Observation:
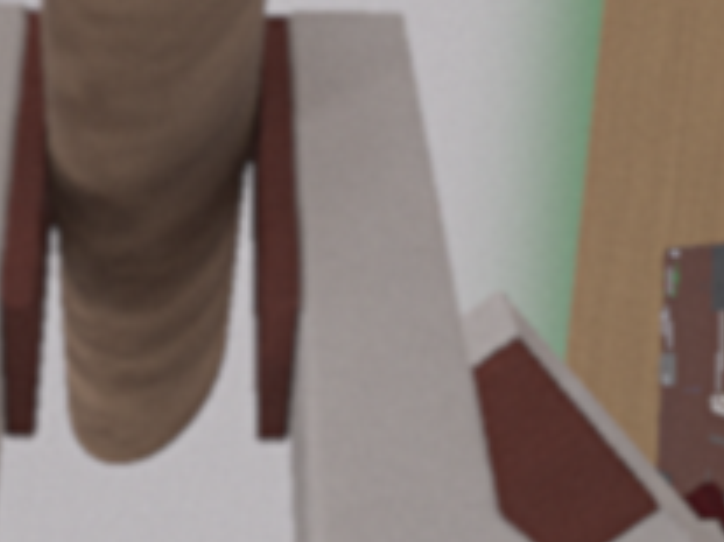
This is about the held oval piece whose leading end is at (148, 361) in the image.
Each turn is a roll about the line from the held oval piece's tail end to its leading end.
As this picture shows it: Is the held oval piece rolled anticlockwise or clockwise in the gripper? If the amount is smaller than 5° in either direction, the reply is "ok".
Clockwise

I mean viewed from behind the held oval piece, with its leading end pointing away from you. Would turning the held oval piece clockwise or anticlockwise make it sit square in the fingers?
Anticlockwise

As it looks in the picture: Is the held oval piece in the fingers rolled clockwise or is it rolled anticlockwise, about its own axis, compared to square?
Clockwise

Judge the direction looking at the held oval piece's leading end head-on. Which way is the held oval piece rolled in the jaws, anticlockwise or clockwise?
Anticlockwise
